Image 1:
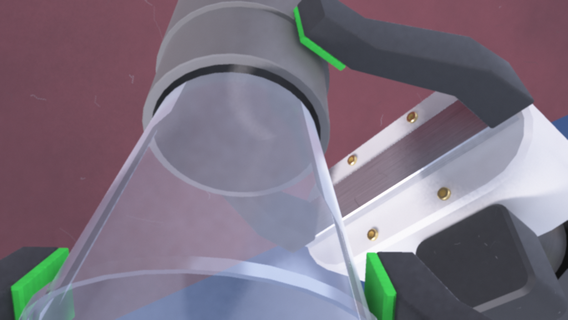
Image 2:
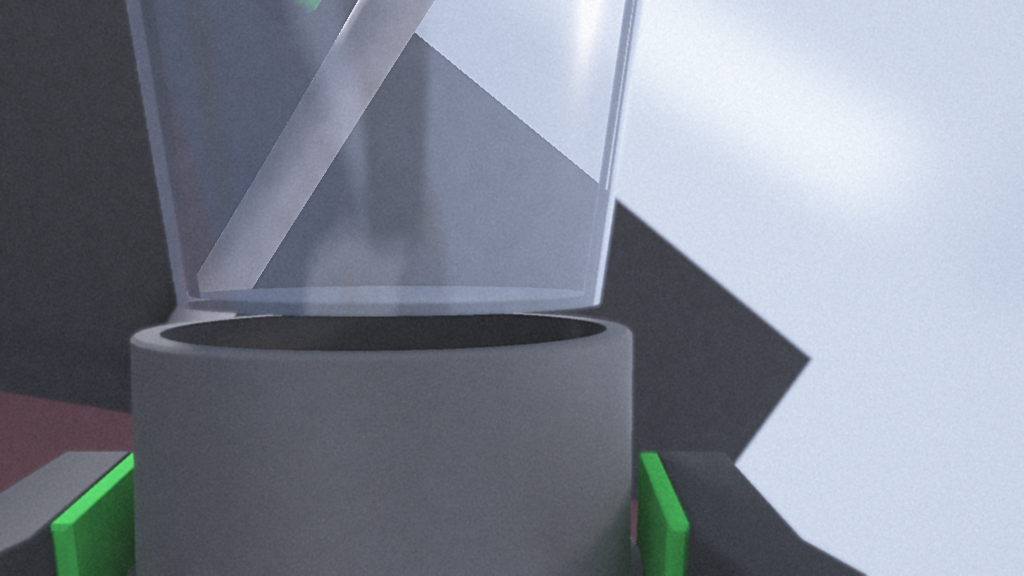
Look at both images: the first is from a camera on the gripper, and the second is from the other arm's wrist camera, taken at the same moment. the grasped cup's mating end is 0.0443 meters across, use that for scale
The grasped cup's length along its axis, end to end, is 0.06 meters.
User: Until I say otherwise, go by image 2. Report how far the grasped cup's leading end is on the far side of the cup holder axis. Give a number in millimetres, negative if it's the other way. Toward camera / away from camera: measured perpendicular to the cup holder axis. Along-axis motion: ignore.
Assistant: 0
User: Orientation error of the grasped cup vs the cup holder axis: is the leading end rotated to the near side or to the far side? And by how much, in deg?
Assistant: near side, 0.2°
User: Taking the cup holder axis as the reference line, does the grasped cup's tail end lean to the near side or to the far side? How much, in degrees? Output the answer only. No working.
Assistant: far side, 0.2°
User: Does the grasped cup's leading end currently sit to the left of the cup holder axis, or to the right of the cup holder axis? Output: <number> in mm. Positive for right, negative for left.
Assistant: 0
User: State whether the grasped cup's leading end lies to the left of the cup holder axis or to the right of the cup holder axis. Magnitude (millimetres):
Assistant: 0 mm
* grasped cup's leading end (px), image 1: (236,141)
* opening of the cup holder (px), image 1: (236,136)
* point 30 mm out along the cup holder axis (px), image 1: (226,222)
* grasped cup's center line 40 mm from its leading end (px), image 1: (220,268)
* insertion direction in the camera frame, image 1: [0.01, -0.71, 0.71]
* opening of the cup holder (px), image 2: (392,326)
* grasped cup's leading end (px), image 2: (396,301)
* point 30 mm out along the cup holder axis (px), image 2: (389,47)
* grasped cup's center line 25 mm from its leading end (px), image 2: (394,70)
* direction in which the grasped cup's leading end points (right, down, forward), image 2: [0.00, 1.00, 0.05]
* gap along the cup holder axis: 3 mm
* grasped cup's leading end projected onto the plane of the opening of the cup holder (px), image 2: (396,325)
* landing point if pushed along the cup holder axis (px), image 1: (236,135)
